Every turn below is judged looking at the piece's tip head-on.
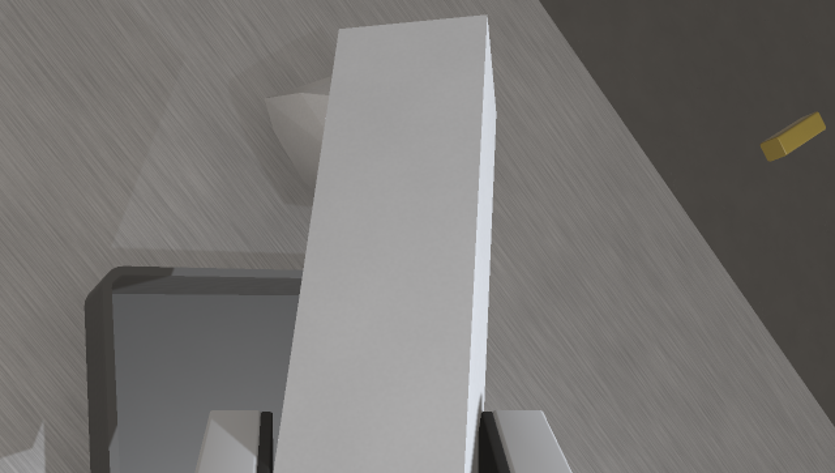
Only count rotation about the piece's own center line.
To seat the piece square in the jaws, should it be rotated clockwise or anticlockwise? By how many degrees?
anticlockwise, 15 deg
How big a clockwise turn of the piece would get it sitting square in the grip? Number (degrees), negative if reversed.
-15
